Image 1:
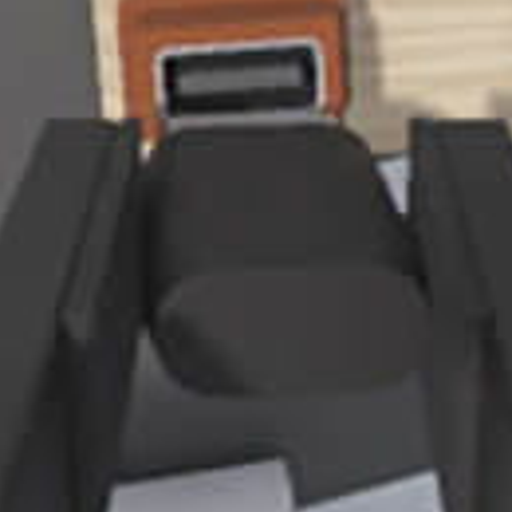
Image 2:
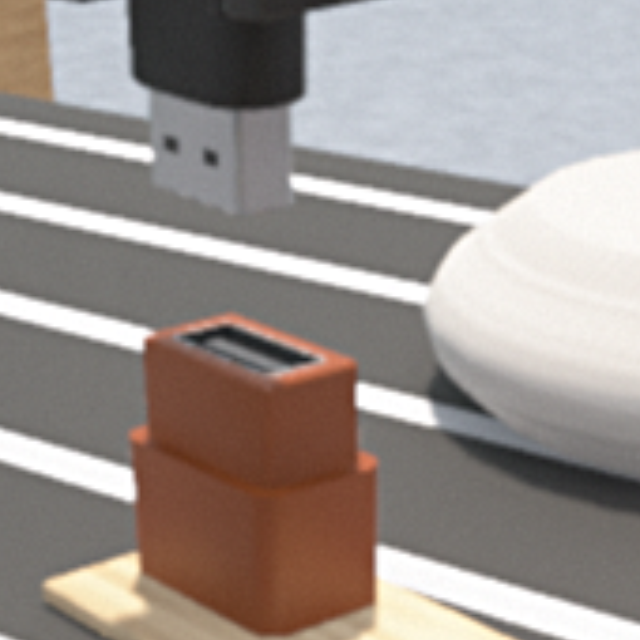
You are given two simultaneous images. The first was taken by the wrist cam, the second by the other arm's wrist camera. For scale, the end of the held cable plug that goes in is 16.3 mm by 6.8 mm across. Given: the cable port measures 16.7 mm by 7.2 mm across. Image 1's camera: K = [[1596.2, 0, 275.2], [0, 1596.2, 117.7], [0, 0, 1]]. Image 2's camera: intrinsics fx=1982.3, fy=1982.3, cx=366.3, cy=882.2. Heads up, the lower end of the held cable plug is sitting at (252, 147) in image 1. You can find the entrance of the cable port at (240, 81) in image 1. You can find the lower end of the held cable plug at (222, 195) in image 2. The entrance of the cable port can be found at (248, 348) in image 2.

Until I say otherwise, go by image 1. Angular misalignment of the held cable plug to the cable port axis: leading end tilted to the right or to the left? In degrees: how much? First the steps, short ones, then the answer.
Leading end at (252, 147)
30 mm back along its center line: (276, 256)
If it were straight, that would be at (276, 256)
The difference has a component of 0.0 px to the left
At about 12.61 px/mm, that's 0.0 / 12.61 = 0.0 mm
Its tail end leans asin(0.0 / 30) = 0° that way
Final answer: 0°

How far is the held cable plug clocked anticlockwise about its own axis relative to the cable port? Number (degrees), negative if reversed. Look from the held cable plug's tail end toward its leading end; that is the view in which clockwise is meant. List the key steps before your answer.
Across its leading end, its midline runs from (169, 149) to (335, 145)
Matched to the cable port, that would run from (169, 154) to (335, 141)
So it's rolled about 3° clockwise
Final answer: -3

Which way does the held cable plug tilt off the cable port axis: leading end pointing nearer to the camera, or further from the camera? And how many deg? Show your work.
Leading end at (252, 147)
30 mm back along its center line: (276, 256)
If it were straight, that would be at (276, 256)
The difference has a component of 0.0 px further from the camera
At about 11.8 px/mm, that's 0.0 / 11.8 = 0.0 mm
Its tail end leans asin(0.0 / 30) = 0° that way
Final answer: 0°

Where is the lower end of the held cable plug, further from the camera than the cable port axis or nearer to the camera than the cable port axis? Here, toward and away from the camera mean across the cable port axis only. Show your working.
Image 1: leading end at (252, 147), cable port at (240, 81)
Image 2: leading end at (222, 195), cable port at (248, 348)
Let g be the gap along the axis, d the offset away from image 1's camera, and s the offset to the right in image 1
s ≈ -0.3 mm
In image 1 it looks 6.6 mm out along the axis: 0.25 g + 0.97 d = 6.6
In image 2 it looks 14.7 mm out along the axis: 0.95 g - 0.22 d - 0.22 s = 14.7
Solving: g = 16.0 mm, d = 2.7 mm
Final answer: further
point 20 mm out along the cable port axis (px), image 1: (252, 133)
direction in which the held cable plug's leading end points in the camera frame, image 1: [-0.08, -0.27, 0.96]
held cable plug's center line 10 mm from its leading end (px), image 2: (217, 88)
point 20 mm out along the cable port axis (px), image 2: (240, 149)
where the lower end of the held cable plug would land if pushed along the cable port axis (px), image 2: (228, 353)
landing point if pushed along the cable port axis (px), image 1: (243, 104)
